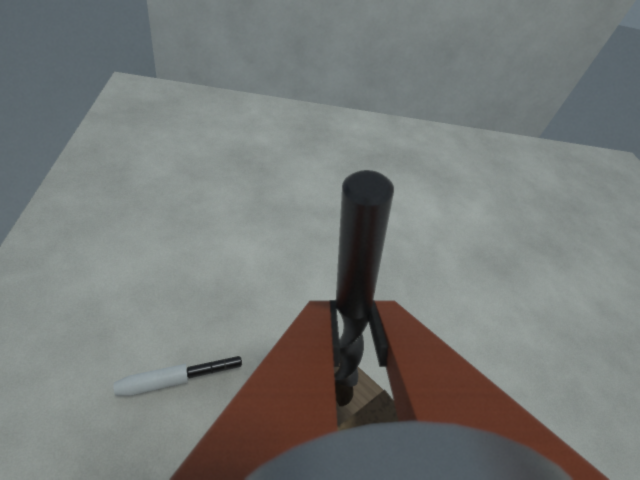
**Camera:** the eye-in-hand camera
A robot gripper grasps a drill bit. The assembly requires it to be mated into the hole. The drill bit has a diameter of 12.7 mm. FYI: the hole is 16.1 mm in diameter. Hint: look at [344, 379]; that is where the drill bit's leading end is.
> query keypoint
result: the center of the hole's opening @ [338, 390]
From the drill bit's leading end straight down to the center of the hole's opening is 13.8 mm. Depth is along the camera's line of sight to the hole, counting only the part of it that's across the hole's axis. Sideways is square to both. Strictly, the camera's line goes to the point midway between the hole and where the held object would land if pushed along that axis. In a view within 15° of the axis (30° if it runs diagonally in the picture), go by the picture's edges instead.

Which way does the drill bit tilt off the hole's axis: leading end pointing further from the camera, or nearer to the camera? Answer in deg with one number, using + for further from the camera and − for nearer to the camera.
+6

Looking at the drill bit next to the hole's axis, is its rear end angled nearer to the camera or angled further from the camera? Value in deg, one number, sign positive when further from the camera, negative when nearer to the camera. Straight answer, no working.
-6

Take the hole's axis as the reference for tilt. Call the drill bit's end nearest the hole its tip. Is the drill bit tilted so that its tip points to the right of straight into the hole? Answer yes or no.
yes

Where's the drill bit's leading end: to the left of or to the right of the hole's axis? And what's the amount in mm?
0 mm

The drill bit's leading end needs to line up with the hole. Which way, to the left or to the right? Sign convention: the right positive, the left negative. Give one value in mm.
0

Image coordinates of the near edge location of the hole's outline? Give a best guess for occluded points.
[330, 403]

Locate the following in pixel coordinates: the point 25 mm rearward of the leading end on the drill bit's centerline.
[347, 357]

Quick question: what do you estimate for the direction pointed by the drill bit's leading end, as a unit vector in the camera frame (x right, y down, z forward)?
[0.00, 0.65, 0.76]

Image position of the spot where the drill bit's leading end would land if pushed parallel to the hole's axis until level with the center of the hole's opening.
[338, 390]

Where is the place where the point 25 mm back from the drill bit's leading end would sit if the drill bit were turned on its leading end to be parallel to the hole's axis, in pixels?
[358, 357]
